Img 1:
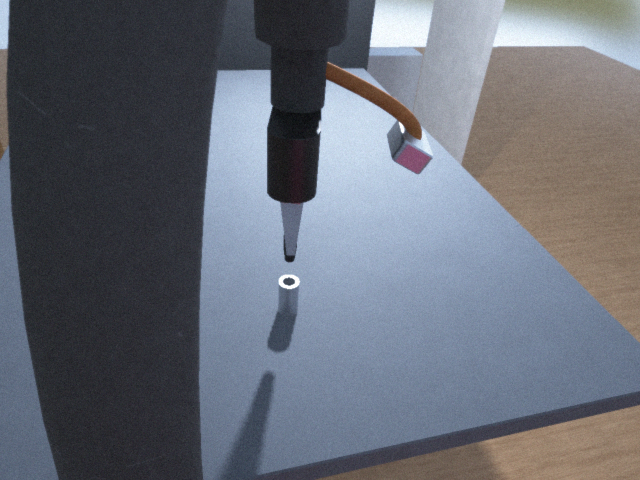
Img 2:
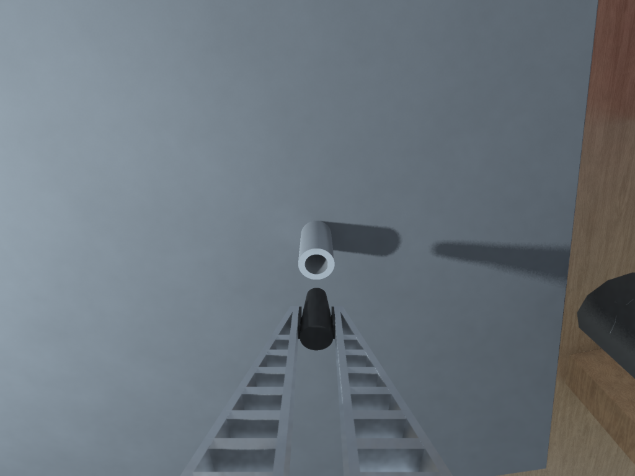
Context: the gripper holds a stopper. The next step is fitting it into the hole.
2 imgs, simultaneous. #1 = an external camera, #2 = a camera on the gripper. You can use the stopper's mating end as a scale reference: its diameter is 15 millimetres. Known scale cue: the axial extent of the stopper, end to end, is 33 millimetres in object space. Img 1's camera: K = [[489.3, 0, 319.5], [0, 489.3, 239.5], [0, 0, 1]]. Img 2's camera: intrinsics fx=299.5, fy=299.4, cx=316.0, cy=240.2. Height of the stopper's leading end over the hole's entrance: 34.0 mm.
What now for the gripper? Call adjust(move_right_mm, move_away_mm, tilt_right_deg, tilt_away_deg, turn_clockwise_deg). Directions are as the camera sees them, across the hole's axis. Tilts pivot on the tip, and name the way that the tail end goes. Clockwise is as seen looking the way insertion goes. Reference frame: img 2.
adjust(0.0, -0.3, 0, 0, 0)
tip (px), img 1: [289, 259]
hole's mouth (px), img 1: [289, 281]
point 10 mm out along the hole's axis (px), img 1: [289, 275]
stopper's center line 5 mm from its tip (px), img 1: [289, 255]
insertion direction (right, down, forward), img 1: [-0.07, 0.80, 0.60]
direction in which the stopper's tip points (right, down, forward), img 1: [-0.07, 0.80, 0.59]
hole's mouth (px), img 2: [316, 264]
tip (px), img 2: [316, 295]
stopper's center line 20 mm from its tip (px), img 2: [316, 319]
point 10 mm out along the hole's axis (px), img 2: [316, 272]
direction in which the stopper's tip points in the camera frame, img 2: [0.00, -0.45, 0.89]
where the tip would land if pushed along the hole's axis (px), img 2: [316, 264]
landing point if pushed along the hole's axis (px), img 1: [288, 281]

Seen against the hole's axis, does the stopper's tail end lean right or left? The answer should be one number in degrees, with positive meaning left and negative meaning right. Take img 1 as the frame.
0
